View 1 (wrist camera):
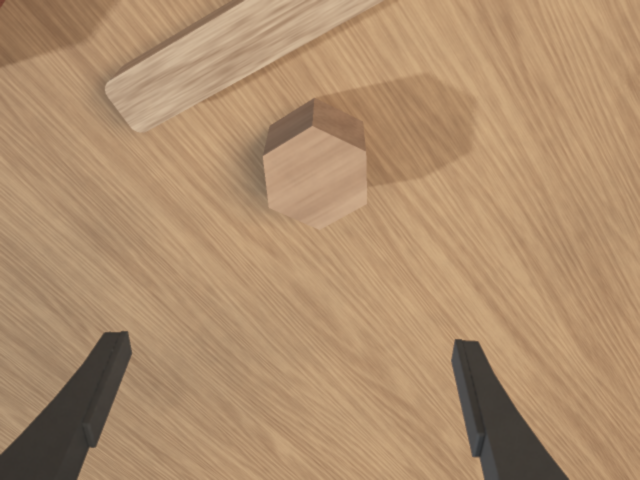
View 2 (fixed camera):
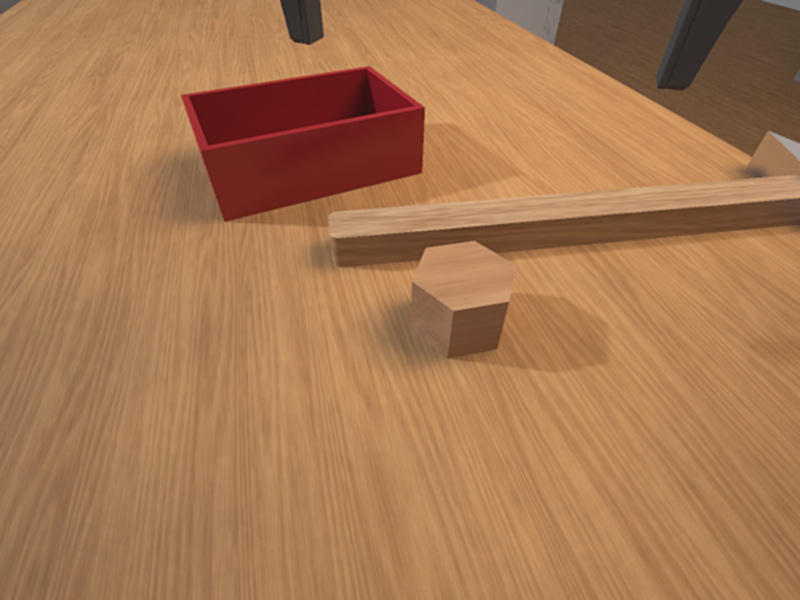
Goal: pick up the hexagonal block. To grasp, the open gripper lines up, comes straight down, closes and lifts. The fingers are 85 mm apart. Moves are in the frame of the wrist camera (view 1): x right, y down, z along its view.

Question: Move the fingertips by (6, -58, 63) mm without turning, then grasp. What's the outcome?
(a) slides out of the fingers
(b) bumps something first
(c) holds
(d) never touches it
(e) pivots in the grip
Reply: c
